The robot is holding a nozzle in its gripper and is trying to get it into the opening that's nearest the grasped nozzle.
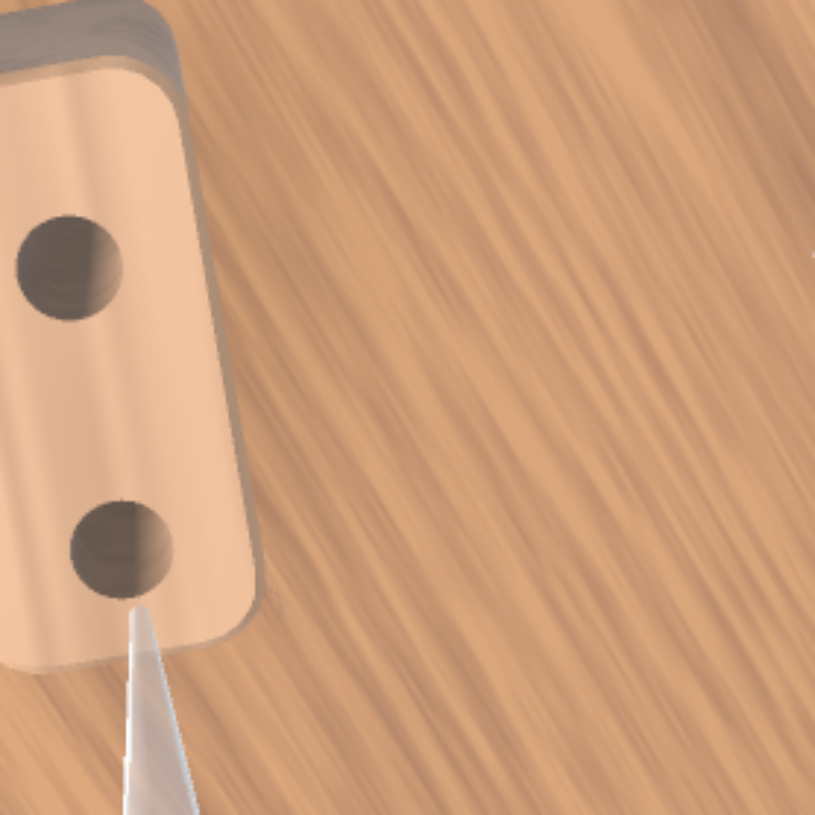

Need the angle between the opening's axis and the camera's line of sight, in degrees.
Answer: 18.4°
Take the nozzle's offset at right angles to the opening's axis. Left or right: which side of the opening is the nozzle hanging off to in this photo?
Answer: right
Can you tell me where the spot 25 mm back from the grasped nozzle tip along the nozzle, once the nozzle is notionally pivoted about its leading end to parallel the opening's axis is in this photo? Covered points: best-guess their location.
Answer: [141, 750]
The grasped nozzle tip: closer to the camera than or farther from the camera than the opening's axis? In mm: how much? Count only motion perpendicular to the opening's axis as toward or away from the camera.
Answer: farther, 1.2 mm
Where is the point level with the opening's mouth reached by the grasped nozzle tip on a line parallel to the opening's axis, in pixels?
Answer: [139, 564]
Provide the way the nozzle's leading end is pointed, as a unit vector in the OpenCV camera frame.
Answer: [-0.06, -0.34, 0.94]
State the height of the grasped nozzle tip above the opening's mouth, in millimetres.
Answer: 11.1 mm
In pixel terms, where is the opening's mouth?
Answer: [121, 550]
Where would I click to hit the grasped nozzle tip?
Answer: [140, 613]
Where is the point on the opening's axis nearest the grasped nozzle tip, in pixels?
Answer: [121, 598]
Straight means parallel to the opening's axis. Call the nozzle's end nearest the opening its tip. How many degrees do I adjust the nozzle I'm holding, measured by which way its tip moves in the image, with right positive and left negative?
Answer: 2.2°
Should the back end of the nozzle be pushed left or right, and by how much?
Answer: Left, 2.2°
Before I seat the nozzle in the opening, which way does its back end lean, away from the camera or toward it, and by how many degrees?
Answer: Away from the camera, by 4.8 degrees.
